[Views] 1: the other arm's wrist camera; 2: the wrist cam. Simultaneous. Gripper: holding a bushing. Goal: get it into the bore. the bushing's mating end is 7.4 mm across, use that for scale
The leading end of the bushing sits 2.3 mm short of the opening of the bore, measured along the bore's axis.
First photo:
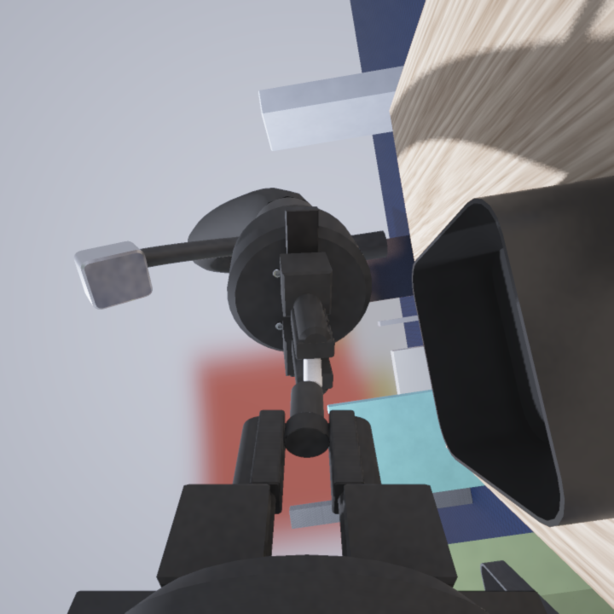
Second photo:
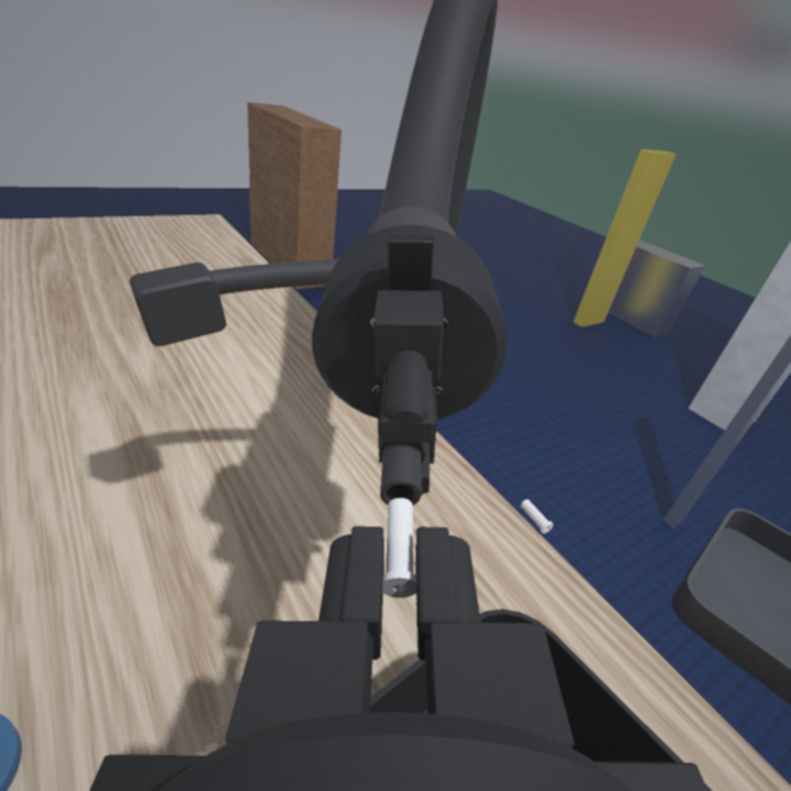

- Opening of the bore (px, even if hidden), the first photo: (306, 392)
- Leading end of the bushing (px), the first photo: (313, 388)
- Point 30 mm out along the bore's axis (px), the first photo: (306, 345)
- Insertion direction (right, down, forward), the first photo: [0.00, 0.53, -0.85]
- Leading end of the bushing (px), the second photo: (400, 506)
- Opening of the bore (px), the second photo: (400, 495)
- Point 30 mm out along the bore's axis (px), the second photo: (397, 588)
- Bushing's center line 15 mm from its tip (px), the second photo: (399, 549)
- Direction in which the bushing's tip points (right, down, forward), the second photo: [0.01, -0.62, 0.79]
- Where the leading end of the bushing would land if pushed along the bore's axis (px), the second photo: (400, 500)
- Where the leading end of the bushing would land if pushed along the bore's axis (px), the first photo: (313, 392)

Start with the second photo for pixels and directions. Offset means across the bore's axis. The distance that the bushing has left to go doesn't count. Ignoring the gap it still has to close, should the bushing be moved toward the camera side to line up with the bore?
Yes

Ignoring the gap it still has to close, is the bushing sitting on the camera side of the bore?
No
